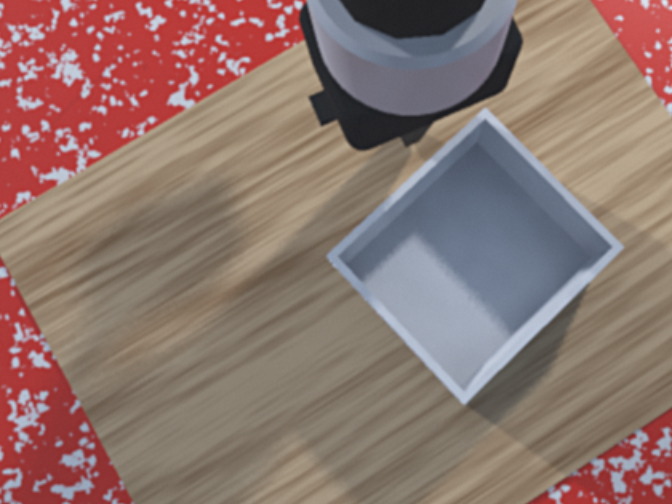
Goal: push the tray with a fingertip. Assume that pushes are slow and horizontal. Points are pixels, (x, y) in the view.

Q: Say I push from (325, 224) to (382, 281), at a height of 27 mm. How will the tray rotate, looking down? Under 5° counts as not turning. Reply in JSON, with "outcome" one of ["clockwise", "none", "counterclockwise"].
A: {"outcome": "counterclockwise"}
